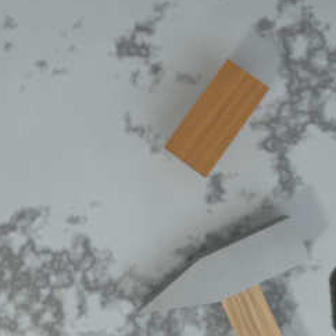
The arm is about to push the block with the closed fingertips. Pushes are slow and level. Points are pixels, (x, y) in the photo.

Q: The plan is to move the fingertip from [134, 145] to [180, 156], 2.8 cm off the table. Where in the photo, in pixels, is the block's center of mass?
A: [215, 119]

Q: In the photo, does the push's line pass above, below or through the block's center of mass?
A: Below it

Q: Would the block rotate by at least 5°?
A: Yes.
